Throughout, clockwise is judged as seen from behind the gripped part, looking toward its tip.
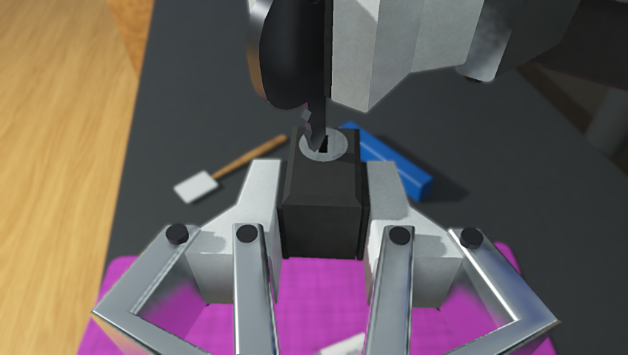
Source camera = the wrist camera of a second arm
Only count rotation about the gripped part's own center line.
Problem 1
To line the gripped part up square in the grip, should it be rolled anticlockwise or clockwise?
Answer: Anticlockwise

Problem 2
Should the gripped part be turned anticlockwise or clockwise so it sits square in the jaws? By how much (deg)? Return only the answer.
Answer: Anticlockwise, 11 degrees
